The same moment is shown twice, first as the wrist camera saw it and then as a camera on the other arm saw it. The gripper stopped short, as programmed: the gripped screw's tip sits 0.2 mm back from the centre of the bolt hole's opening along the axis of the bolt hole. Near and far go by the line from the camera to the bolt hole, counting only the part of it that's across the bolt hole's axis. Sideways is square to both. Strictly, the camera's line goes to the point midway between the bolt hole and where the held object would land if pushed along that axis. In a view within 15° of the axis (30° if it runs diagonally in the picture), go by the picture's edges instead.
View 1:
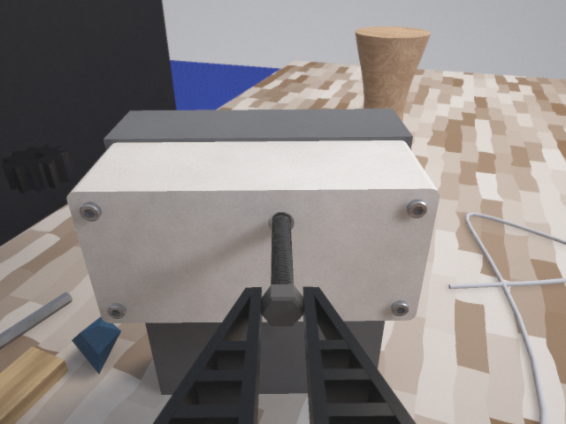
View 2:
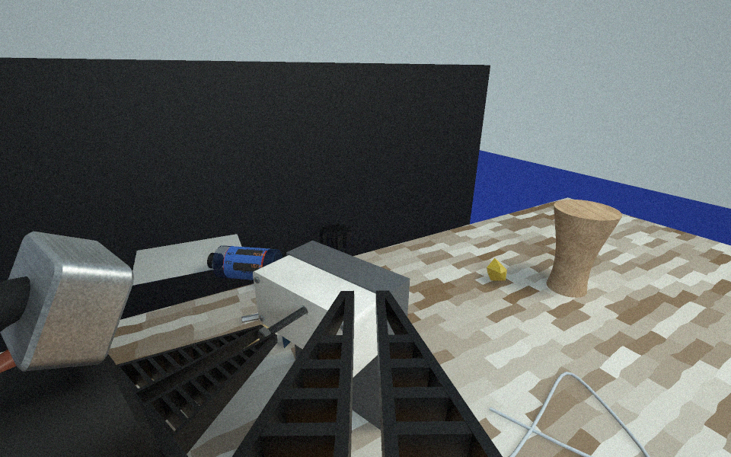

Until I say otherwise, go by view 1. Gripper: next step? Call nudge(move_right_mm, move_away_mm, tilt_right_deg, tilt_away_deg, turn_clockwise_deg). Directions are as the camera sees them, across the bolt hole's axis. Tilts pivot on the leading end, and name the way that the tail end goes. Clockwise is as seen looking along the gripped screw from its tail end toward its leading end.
nudge(0.0, 0.1, 0, 0, 0)
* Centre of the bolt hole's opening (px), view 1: (281, 223)
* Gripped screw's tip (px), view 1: (281, 223)
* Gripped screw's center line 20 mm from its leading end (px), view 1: (282, 270)
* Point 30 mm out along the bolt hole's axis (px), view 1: (281, 301)
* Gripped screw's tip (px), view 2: (304, 310)
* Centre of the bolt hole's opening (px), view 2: (304, 310)
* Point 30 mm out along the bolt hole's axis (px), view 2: (266, 334)
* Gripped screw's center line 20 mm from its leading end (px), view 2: (279, 325)
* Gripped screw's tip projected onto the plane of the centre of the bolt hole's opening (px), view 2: (304, 310)
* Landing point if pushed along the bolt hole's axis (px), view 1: (281, 222)
